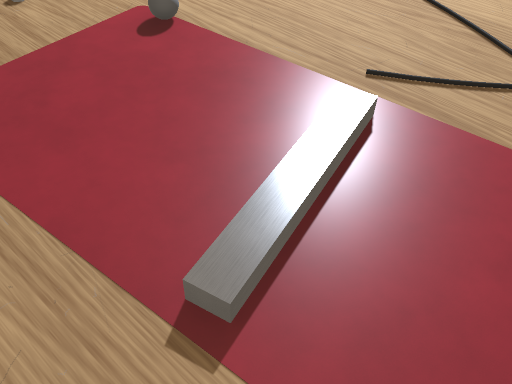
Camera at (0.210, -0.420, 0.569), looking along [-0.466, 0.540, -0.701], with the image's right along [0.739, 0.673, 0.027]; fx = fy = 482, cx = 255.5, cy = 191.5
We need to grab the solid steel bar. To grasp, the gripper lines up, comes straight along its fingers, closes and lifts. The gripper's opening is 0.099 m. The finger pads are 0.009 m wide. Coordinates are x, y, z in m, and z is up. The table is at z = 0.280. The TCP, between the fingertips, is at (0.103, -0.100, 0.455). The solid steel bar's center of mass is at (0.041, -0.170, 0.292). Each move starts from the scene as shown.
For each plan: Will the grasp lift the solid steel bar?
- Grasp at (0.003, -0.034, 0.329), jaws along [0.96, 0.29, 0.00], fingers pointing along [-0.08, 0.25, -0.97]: No
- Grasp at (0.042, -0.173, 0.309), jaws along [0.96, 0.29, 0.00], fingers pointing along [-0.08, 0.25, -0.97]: No
